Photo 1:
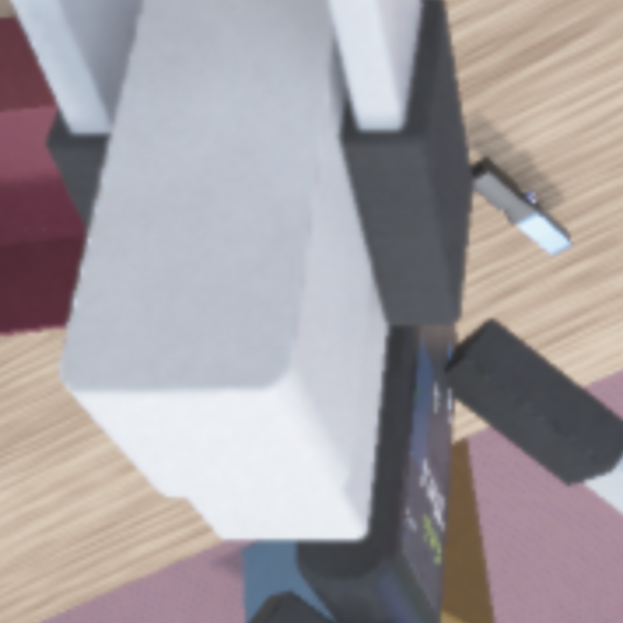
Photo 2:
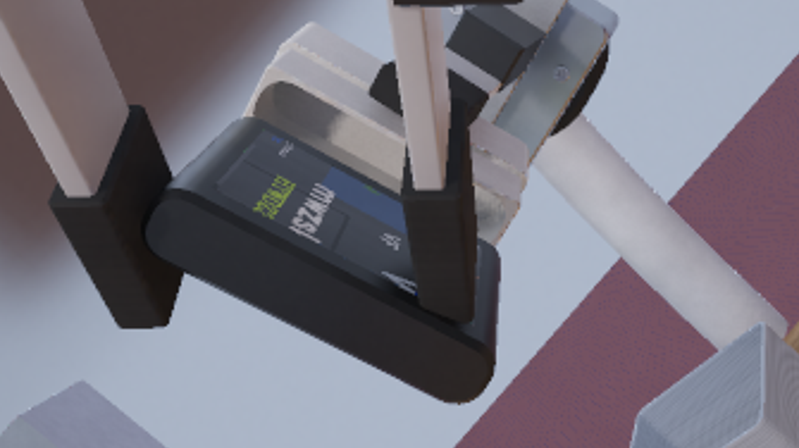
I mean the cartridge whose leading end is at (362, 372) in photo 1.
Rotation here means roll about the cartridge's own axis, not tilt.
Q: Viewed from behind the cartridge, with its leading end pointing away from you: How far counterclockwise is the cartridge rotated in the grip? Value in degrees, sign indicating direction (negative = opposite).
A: -32
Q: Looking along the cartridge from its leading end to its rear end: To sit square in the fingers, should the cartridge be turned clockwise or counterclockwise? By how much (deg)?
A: 32° clockwise
